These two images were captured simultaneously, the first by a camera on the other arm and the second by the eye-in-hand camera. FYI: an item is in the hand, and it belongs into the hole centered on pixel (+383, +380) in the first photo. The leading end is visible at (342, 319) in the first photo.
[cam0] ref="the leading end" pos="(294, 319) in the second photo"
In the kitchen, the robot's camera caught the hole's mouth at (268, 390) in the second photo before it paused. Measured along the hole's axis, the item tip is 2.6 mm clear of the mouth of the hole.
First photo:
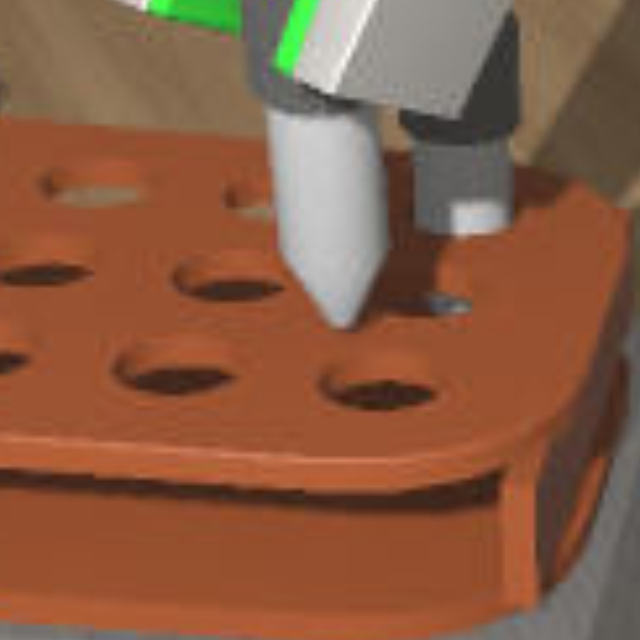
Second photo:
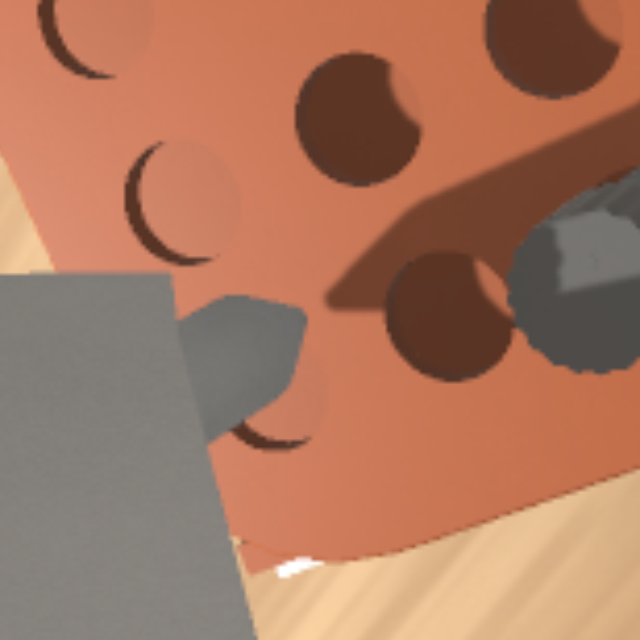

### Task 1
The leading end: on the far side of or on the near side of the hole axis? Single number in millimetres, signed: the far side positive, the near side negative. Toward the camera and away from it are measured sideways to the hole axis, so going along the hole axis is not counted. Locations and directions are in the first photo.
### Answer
7.5
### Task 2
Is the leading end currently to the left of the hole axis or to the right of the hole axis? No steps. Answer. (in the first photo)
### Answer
Left
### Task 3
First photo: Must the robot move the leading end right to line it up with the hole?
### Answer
Yes
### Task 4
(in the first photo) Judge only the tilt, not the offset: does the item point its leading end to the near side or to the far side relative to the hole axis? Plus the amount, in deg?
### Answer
Far side, 9 degrees
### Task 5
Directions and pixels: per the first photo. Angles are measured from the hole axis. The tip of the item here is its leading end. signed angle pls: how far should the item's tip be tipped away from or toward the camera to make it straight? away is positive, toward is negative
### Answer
-9°
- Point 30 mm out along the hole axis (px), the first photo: (368, 83)
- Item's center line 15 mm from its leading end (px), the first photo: (330, 188)
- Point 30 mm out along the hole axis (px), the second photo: (123, 493)
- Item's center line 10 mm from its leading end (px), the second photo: (237, 354)
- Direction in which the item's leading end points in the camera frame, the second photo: [0.52, -0.27, 0.81]
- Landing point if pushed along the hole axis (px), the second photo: (305, 312)
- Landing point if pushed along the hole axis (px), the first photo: (343, 343)
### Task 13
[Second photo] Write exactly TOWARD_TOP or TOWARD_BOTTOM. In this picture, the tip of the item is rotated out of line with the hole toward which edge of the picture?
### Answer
TOWARD_TOP
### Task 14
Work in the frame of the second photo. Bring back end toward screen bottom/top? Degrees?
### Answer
Toward screen top, 5°
